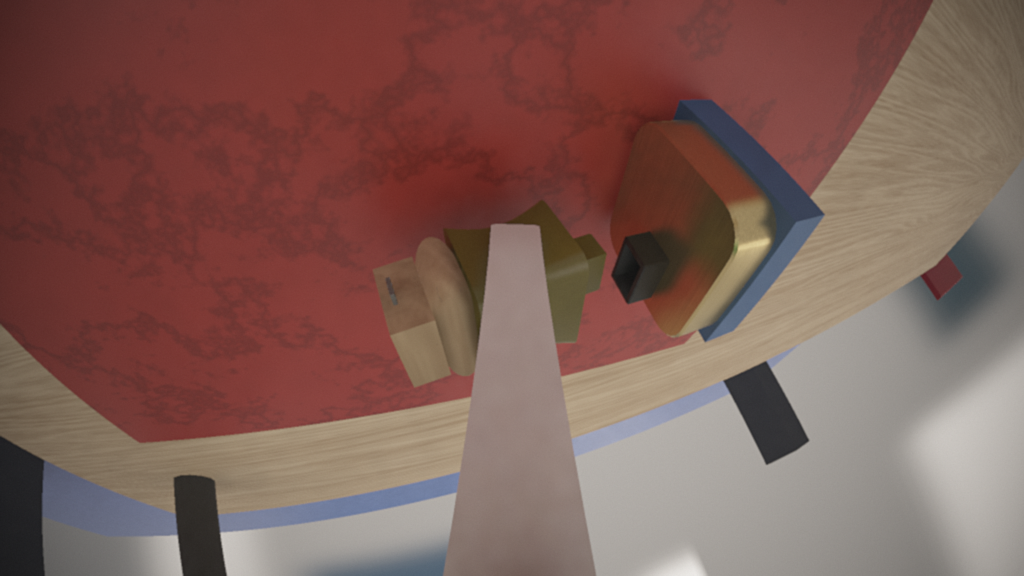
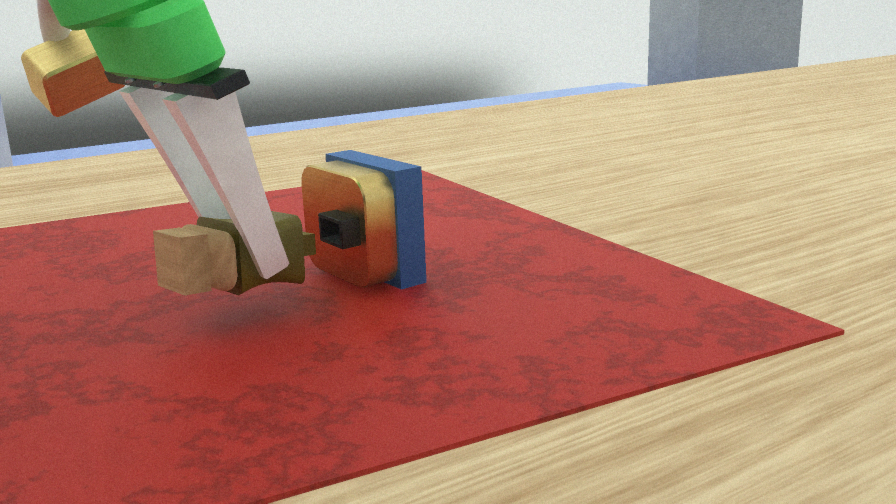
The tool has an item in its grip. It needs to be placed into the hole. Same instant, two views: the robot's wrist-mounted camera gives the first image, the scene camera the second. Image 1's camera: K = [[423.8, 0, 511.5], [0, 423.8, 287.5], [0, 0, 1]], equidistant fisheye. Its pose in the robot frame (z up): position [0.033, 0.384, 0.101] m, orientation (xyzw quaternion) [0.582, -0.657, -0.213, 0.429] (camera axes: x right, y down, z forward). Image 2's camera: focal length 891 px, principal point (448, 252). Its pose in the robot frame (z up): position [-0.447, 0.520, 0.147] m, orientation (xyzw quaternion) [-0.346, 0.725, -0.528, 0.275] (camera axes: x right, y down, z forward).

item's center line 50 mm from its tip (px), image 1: (452, 310)
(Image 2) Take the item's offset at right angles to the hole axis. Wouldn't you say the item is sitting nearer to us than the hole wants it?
No
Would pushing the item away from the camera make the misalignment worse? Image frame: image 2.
Yes
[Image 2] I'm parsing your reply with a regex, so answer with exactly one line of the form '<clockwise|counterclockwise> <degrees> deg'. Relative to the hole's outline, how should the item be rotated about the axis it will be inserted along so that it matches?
clockwise 5 deg
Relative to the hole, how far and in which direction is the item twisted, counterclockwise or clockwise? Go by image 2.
It's twisted 5° counterclockwise.
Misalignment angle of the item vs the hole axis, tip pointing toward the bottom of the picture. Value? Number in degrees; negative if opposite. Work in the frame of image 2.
+4
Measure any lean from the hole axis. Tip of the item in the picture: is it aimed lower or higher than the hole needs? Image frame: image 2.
lower
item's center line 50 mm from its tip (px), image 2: (209, 256)
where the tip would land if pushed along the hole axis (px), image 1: (623, 255)
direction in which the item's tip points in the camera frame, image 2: [0.77, -0.14, 0.62]
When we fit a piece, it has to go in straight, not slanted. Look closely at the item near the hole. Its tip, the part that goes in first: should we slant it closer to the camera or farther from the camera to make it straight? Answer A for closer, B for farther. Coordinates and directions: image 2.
A
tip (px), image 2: (306, 241)
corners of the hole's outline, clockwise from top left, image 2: (319, 217), (338, 224), (340, 245), (321, 237)
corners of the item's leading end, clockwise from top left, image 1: (591, 234), (606, 253), (599, 288), (586, 269)
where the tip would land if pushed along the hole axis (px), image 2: (326, 237)
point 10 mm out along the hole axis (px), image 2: (312, 235)
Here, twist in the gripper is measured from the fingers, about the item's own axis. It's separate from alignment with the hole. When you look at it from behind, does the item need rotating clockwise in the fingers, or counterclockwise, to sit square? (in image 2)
clockwise
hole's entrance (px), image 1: (626, 271)
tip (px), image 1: (595, 261)
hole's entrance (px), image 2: (330, 231)
